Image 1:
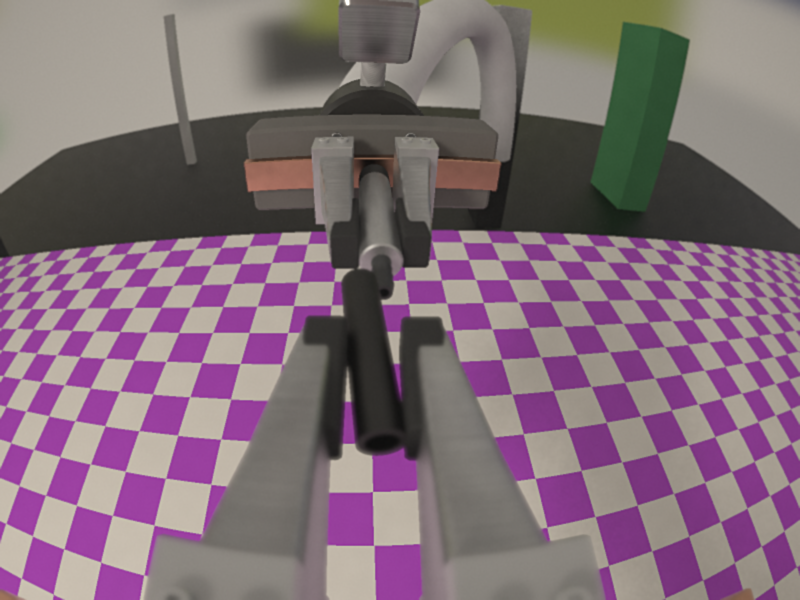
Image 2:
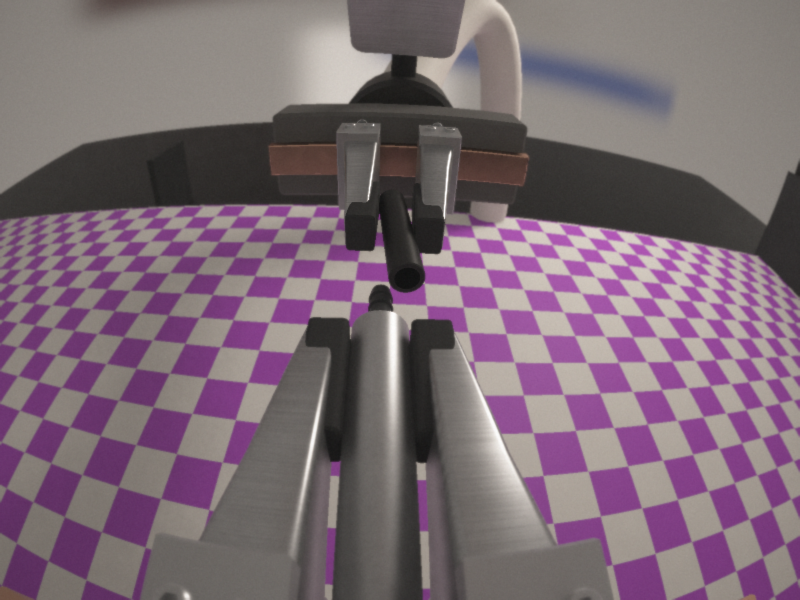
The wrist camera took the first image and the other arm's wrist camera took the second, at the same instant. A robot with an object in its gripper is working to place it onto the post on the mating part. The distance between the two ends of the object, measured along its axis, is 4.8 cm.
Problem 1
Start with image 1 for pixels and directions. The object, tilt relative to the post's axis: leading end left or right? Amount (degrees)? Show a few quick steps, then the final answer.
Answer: Leading end at [359, 282]
30 mm back along its center line: [371, 368]
If it were straight, that would be at [360, 368]
The difference has a component of 10.4 px right
At about 4.75 px/mm, that's 10.4 / 4.75 = 2.2 mm
Its tail end leans asin(2.2 / 30) = 4° that way, so its leading end points left
Answer: Left, 4 deg
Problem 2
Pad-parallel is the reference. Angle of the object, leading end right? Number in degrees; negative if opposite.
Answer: -7
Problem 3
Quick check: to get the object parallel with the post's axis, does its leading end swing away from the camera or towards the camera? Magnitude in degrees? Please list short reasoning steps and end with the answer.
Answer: Leading end at [359, 282]
30 mm back along its center line: [371, 368]
If it were straight, that would be at [360, 368]
The difference has a component of 0.8 px away from the camera
At about 3.09 px/mm, that's 0.8 / 3.09 = 0.3 mm
Its tail end leans asin(0.3 / 30) = 1° that way, so its leading end points towards the camera
Answer: Away, 1 deg
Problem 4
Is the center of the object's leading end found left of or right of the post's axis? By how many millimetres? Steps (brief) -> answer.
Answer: Leading end at [359, 282], post at [383, 293]
Gap along the axis ≈ 0.5 mm
Pushed straight on, it lands at [359, 281]
Its miss has a component of 24.1 px left
Scale that way ≈ 3.68 px/mm
Offset = 24.1 / 3.68 = 6.5 mm
Answer: Left, 6.5 mm
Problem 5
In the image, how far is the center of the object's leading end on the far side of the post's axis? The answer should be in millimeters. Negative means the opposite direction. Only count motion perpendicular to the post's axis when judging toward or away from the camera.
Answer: -4.4
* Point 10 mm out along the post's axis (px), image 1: [386, 317]
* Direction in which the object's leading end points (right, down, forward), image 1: [-0.14, -0.64, 0.76]
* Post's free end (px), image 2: [380, 291]
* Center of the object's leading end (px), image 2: [407, 278]
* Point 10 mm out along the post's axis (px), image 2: [381, 270]
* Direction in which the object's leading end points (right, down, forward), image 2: [0.08, 0.62, -0.78]
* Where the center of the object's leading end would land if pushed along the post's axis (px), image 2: [407, 279]
